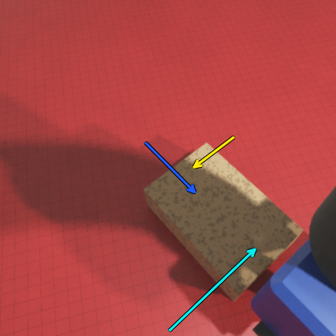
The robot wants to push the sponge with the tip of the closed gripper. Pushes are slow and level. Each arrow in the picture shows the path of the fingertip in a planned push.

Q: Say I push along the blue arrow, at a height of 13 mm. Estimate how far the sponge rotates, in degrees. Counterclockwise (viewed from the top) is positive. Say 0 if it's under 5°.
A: 0
